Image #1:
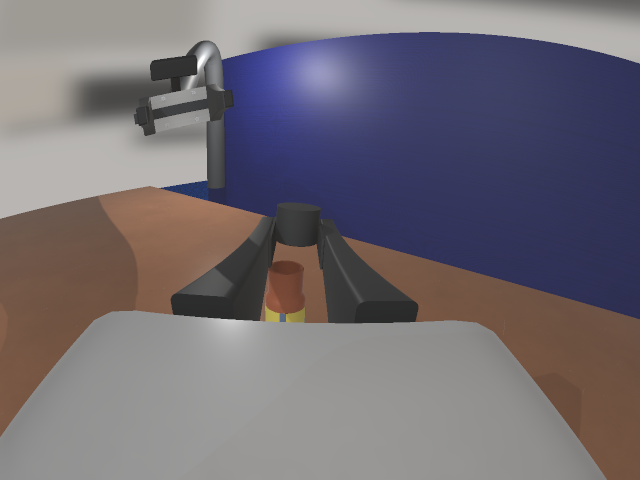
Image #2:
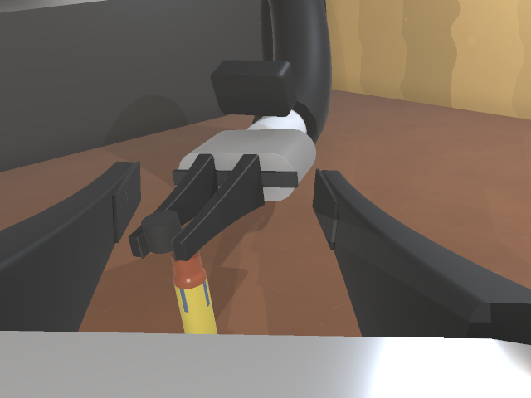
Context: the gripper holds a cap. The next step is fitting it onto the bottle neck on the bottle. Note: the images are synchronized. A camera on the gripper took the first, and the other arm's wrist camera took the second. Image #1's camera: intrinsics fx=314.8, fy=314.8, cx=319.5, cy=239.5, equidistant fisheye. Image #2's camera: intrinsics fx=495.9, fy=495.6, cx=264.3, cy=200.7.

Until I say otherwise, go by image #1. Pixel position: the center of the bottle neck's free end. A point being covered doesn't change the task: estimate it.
x=285, y=267
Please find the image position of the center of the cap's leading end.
x=296, y=240
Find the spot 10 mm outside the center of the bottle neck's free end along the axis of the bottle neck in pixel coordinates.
x=286, y=248
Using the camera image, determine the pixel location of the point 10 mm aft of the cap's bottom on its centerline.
x=297, y=221
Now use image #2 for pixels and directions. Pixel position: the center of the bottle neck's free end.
x=184, y=251
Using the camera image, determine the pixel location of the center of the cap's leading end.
x=167, y=244
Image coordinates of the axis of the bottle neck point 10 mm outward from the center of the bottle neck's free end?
x=181, y=237
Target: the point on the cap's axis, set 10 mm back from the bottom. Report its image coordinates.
x=162, y=229
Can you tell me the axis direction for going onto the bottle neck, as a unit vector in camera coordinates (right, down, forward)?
[0.11, 0.91, 0.39]
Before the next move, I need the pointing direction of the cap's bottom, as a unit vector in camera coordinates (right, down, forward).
[0.18, 0.89, 0.42]
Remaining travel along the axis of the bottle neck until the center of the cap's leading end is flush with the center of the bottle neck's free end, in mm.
10.7 mm
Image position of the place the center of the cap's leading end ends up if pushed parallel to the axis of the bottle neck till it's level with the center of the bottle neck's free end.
x=170, y=259
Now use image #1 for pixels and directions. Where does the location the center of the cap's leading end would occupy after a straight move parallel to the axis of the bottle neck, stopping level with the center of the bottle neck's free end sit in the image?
x=295, y=259
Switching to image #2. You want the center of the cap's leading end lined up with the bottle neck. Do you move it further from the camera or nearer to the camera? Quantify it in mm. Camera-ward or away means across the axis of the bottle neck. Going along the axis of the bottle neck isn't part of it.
5.6 mm further
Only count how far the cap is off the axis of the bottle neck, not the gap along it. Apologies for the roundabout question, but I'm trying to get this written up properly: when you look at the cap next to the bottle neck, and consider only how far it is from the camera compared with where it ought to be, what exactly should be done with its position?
Move it farther from the camera
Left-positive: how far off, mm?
9.5 mm
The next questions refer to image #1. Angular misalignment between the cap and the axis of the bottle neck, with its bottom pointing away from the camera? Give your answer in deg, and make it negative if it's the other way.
-3
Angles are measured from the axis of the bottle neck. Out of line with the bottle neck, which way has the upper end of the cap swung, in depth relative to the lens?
Away from the lens
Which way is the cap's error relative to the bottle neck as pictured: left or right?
Right
